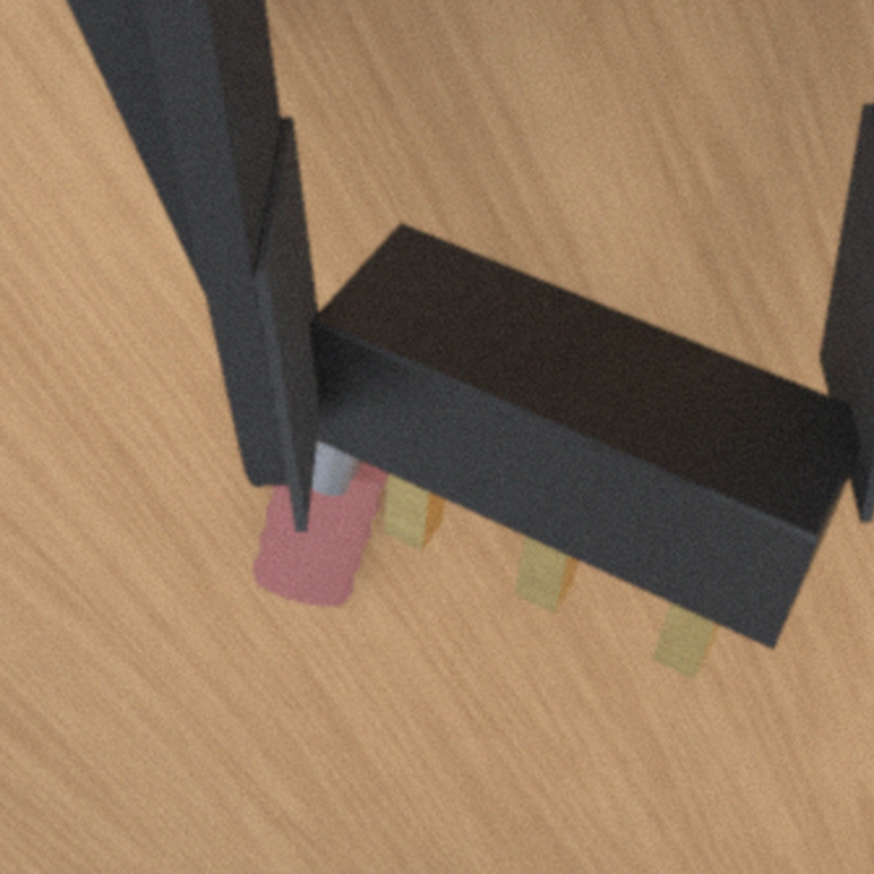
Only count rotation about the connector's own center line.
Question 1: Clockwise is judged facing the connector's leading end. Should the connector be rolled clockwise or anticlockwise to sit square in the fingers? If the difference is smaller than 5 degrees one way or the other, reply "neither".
clockwise
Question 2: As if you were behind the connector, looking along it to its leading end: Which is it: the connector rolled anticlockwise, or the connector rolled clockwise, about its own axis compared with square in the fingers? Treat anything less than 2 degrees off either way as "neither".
clockwise
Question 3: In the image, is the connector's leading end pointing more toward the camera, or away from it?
away
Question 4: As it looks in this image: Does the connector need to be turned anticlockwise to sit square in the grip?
yes
